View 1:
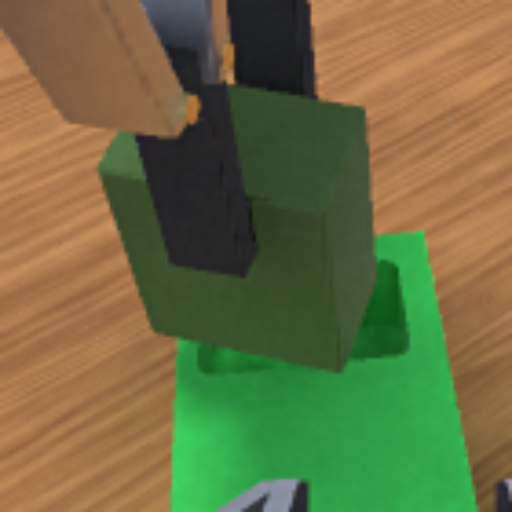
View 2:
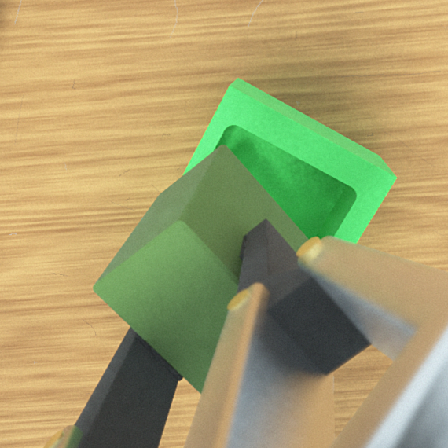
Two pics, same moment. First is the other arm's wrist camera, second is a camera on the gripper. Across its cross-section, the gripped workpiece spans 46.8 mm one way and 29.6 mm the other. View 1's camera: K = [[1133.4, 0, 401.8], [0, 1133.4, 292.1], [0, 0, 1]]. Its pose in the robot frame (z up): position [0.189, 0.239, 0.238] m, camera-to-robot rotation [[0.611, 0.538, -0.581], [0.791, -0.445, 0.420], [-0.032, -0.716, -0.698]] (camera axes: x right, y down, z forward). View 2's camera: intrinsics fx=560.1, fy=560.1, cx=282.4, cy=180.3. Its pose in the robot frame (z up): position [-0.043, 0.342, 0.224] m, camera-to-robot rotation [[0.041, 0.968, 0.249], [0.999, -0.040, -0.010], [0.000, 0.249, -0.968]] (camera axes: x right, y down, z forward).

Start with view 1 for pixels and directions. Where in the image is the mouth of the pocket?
(302, 315)

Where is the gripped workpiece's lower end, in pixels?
(266, 304)

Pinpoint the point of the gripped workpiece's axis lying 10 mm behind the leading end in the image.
(261, 278)

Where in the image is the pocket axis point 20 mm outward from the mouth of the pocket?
(294, 256)

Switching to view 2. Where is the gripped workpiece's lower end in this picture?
(238, 222)

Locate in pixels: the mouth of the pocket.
(272, 199)

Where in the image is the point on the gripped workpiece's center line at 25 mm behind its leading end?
(224, 260)

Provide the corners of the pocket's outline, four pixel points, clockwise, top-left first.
(229, 120), (360, 192), (312, 272), (183, 206)

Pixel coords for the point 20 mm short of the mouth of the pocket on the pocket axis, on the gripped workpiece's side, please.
(270, 217)

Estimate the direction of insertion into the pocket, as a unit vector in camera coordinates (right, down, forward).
[0.00, -0.25, 0.97]

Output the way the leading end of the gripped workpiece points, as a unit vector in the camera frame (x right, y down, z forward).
[0.08, -0.37, 0.93]

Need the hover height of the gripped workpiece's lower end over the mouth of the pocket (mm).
13.4

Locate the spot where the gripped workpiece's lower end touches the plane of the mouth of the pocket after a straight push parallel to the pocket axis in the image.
(241, 210)

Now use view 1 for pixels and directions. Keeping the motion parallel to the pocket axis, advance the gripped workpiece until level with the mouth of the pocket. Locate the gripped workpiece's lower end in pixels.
(272, 343)

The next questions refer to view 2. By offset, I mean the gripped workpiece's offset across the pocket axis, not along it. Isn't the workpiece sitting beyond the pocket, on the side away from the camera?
Yes

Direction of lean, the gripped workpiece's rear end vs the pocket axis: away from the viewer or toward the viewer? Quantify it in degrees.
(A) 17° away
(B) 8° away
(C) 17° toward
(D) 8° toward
B

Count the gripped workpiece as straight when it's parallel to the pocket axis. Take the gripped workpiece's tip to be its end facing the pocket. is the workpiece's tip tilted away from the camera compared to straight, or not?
no

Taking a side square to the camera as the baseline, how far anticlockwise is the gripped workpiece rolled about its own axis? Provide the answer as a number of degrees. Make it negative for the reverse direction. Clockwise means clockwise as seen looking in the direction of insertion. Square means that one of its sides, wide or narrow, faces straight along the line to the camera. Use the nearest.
-32

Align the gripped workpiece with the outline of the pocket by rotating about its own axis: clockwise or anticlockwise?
Anticlockwise

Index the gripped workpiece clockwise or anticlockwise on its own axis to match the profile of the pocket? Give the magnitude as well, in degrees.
22° anticlockwise

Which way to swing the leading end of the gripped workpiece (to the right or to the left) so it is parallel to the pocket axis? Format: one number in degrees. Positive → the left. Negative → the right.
+3

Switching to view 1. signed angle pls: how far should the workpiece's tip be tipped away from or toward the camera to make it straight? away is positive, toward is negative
-8°
